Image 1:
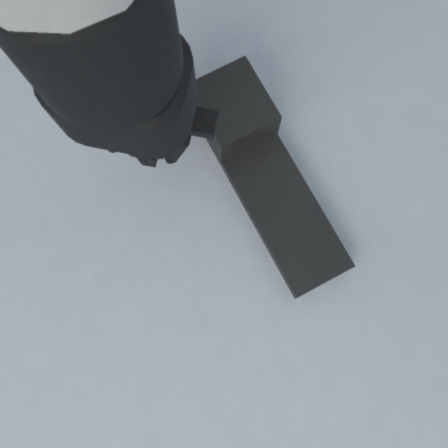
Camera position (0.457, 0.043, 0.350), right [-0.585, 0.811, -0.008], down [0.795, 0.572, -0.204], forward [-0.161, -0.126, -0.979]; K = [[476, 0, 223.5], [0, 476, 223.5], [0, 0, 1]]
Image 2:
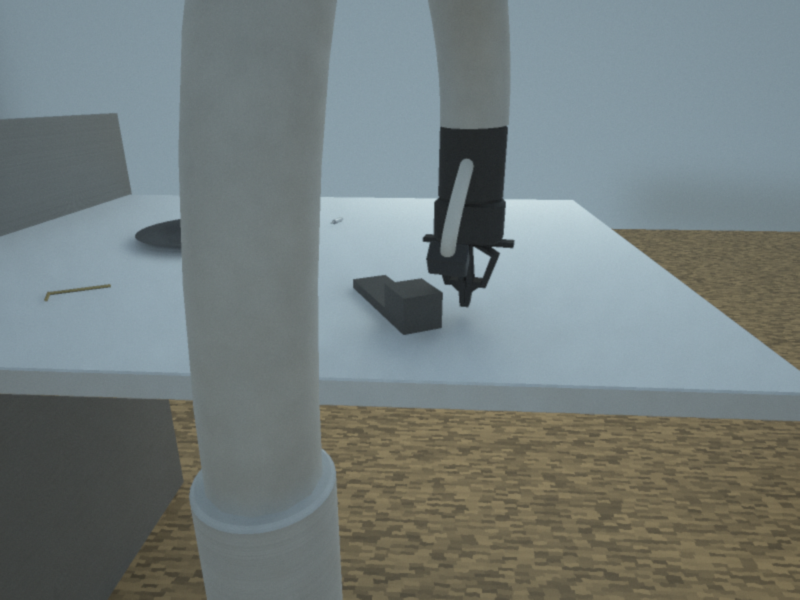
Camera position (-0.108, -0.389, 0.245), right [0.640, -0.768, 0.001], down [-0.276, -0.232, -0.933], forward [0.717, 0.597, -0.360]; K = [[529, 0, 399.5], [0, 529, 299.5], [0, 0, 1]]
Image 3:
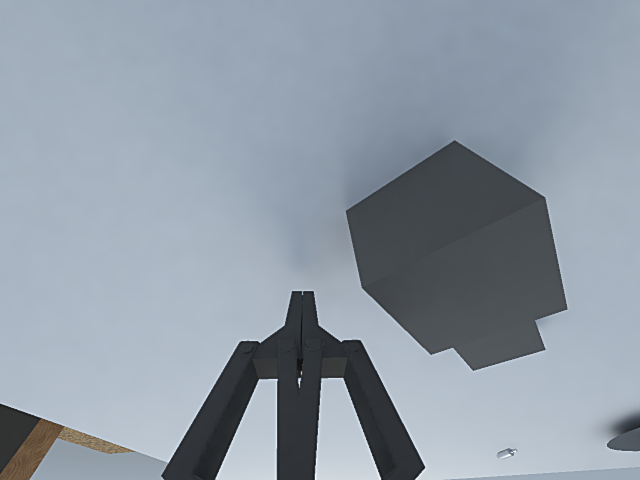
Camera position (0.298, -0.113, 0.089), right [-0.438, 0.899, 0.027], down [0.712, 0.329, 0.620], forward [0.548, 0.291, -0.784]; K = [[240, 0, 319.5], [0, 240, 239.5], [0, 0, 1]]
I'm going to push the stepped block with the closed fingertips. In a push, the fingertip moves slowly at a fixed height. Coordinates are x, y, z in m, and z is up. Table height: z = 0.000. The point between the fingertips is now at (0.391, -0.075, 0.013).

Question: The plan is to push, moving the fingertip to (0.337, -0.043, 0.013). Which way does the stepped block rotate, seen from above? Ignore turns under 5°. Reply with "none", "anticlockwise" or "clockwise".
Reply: clockwise

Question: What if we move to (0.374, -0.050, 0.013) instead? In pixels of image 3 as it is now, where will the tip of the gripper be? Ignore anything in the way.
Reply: (361, 296)
